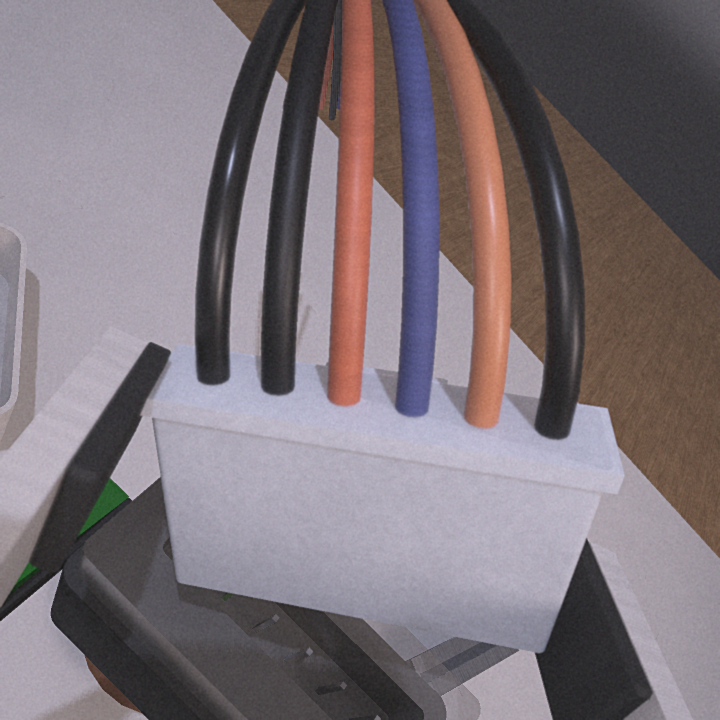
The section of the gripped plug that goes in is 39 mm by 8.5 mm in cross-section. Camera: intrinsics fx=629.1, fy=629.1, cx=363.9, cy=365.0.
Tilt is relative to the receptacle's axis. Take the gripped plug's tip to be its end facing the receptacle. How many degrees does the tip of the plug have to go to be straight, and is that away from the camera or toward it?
8°, toward the camera

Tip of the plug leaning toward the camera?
No

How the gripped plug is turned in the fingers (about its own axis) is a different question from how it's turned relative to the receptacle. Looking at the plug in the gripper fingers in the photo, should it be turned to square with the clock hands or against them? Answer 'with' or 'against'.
against

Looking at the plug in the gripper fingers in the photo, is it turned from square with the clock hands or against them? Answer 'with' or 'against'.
with

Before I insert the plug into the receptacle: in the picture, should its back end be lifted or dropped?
Dropped

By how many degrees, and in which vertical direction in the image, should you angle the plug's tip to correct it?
32° up

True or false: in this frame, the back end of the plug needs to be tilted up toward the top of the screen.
False

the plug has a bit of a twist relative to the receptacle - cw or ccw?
ccw

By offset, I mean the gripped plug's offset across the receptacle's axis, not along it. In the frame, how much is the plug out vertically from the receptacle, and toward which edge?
1.8 mm, toward the top edge

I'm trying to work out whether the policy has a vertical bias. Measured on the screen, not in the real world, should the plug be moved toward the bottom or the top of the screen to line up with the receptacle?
Bottom

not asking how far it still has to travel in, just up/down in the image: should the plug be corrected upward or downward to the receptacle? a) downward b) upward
a

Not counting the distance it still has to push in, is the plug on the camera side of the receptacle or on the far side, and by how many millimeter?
On the far side, 2.4 mm.
